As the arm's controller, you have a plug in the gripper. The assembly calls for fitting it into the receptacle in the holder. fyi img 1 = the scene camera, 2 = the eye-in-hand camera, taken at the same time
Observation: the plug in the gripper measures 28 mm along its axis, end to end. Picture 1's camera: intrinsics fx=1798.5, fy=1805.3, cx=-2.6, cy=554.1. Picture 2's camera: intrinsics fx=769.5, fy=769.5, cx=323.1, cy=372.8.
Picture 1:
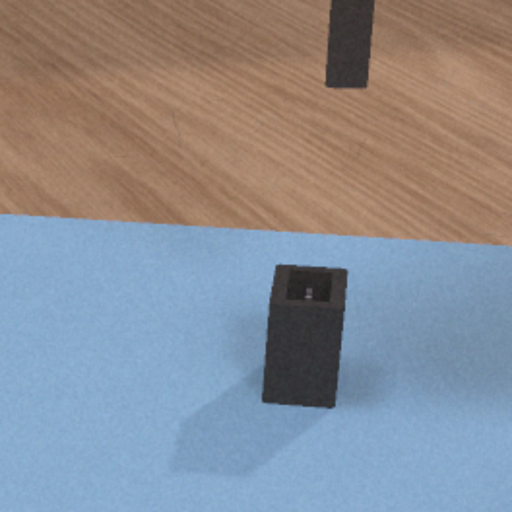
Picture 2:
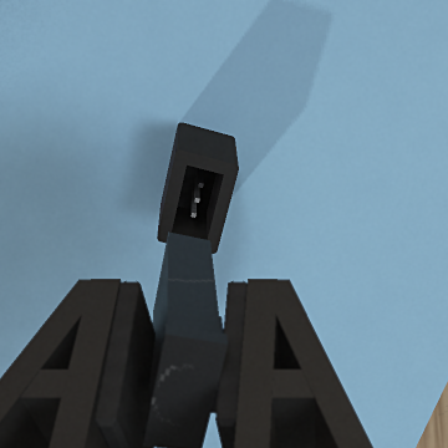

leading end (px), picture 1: (346, 75)
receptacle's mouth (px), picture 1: (309, 285)
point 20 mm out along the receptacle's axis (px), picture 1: (322, 133)
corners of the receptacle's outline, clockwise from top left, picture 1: (290, 269), (332, 272), (329, 302), (285, 299)
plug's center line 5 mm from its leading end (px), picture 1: (349, 34)
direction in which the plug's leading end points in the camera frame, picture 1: [0.03, 0.84, 0.54]
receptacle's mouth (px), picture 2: (197, 204)
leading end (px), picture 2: (181, 275)
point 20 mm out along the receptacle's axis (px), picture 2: (196, 261)
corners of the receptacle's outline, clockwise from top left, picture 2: (186, 165), (223, 174), (207, 240), (171, 232)
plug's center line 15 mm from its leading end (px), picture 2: (182, 331)
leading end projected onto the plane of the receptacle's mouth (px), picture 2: (184, 191)
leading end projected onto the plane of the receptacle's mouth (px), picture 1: (326, 290)
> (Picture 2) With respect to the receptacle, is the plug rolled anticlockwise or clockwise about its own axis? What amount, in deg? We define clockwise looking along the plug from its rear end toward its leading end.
1.4° anticlockwise
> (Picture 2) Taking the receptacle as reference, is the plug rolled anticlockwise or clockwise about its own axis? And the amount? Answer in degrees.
1.4° anticlockwise
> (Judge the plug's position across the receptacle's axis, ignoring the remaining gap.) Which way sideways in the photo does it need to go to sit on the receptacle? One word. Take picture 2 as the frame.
right
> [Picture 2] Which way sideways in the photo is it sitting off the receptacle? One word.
left
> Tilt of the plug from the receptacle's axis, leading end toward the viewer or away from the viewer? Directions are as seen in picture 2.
away
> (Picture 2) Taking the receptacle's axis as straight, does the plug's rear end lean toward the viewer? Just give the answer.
yes
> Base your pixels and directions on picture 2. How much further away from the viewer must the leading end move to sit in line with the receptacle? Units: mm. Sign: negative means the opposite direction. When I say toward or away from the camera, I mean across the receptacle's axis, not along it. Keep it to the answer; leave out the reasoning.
+1.8
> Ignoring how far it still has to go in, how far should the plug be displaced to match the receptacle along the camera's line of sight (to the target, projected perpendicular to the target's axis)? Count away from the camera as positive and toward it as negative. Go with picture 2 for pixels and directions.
+1.8 mm
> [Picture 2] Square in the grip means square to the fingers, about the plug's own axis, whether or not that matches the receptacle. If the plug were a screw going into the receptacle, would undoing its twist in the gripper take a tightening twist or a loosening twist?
It would take a loosening twist of 15.9 degrees.
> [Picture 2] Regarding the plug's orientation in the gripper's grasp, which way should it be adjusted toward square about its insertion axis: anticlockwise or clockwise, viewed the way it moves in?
Anticlockwise
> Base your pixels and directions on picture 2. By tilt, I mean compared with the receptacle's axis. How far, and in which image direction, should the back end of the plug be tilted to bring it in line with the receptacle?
1.6° to the left
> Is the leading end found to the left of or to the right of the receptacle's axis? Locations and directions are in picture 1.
right
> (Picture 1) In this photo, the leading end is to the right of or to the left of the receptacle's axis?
right
